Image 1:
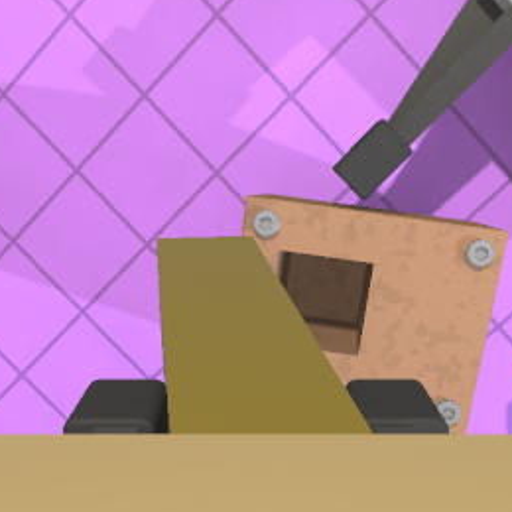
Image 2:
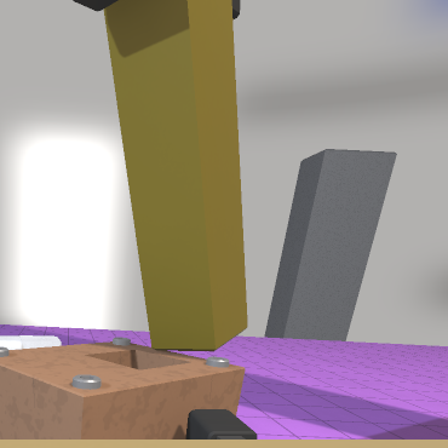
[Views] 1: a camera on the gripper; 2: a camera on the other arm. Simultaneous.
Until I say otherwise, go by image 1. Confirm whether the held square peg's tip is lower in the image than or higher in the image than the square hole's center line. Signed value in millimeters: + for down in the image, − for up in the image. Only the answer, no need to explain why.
-5.0

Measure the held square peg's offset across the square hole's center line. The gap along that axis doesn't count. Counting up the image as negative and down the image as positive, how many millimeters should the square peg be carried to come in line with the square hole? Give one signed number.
+5.0 mm

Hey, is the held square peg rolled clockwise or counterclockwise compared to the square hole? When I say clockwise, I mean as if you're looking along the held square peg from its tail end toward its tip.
counterclockwise

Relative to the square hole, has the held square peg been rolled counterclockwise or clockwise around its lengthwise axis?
counterclockwise

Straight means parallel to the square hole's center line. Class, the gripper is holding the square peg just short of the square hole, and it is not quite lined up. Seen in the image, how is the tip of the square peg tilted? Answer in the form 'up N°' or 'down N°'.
up 8°

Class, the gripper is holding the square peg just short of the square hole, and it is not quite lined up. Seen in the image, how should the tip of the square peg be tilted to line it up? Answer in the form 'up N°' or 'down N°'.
down 8°

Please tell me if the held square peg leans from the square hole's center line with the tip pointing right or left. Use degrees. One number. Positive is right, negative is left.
-14

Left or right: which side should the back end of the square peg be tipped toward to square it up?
Left

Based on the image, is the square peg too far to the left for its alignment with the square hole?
Yes

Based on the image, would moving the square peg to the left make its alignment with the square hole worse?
Yes

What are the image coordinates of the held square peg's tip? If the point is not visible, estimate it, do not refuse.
[205, 283]

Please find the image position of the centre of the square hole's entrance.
[319, 303]

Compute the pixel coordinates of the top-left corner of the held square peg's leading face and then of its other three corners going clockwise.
[160, 241], [247, 239], [247, 321], [165, 325]

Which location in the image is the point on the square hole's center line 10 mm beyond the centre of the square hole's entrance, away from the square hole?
[317, 310]

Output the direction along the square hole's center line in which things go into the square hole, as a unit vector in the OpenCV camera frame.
[0.11, -0.27, 0.96]

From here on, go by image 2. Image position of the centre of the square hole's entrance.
[137, 358]

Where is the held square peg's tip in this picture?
[199, 340]

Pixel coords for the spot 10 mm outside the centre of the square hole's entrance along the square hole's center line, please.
[141, 323]

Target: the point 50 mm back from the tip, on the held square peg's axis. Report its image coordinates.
[182, 164]

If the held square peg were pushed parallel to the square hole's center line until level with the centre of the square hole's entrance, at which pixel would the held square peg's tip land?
[197, 352]

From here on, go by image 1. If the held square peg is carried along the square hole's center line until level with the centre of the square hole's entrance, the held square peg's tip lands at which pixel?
[208, 281]

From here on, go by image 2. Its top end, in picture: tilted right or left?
left

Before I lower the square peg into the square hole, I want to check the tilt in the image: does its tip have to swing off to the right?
No
